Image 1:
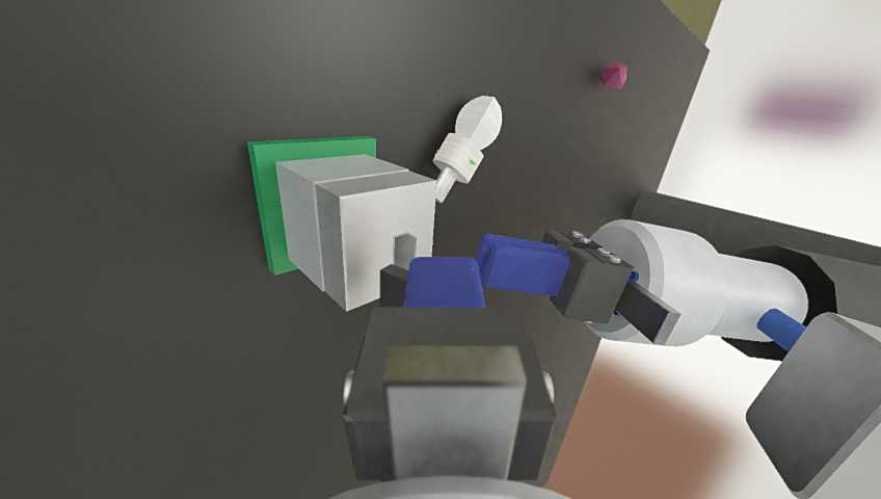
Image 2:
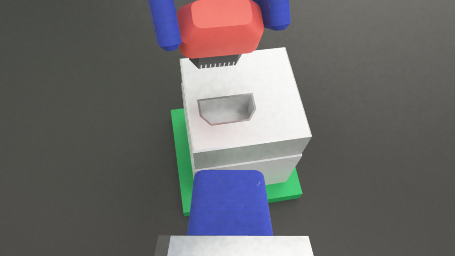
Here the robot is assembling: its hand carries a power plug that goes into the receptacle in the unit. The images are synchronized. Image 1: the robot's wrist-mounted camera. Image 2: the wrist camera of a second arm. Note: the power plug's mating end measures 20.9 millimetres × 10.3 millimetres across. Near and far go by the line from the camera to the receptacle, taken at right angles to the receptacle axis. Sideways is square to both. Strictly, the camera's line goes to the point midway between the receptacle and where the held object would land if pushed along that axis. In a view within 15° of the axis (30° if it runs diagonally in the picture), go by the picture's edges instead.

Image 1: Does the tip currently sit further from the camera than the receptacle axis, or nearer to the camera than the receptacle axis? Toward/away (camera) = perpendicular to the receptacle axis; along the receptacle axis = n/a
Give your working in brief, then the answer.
Image 1: tip at (388, 289), receptacle at (404, 257)
Image 2: tip at (215, 54), receptacle at (227, 109)
Let g be the gap along the axis, d the offset away from image 1's camera, and s the offset downward in image 1
s ≈ 14.0 mm
In image 1 it looks 1.1 mm out along the axis: 0.72 g + 0.69 d - 0.05 s = 1.1
In image 2 it looks 20.7 mm out along the axis: 0.49 g - 0.77 d + 0.42 s = 20.7
Solving: g = 13.0 mm, d = -11.0 mm
Answer: Nearer
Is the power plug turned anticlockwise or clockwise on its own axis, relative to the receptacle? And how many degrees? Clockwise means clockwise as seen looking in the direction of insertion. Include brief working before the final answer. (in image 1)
Across its tip, its midline runs from (388, 312) to (388, 264)
Matched to the receptacle, that would run from (388, 311) to (388, 264)
So it's rolled about 1° clockwise
Answer: 1° clockwise
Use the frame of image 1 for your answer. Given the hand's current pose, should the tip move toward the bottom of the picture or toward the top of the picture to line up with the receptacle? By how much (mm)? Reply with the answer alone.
14.0 mm up
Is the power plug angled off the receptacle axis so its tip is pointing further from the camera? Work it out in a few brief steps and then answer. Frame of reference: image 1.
If it were straight, the power plug would be seen about 47° from end-on
It's seen about 57° from end-on
Its back end leans 57 - 47 = 10° further from the camera, so its tip points nearer to the camera
Answer: No
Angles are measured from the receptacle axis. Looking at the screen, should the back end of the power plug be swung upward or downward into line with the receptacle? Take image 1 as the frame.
downward
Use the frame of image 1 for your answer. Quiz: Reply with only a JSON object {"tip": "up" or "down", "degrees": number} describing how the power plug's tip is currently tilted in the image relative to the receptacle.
{"tip": "down", "degrees": 10}
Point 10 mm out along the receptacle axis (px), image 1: (419, 266)
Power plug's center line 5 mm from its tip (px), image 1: (399, 293)
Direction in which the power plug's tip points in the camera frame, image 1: [-0.84, -0.29, 0.46]
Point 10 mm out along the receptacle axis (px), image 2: (229, 96)
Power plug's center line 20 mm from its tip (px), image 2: (219, 30)
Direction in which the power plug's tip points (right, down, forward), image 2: [-0.09, 0.20, 0.97]
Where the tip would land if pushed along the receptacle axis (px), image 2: (214, 74)
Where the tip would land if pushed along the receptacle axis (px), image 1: (369, 274)
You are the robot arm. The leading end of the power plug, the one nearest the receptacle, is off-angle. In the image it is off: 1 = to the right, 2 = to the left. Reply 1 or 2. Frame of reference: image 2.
2
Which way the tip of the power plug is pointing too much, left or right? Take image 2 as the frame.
It points too much to the left.
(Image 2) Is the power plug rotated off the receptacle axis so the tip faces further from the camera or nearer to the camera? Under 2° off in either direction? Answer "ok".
Further
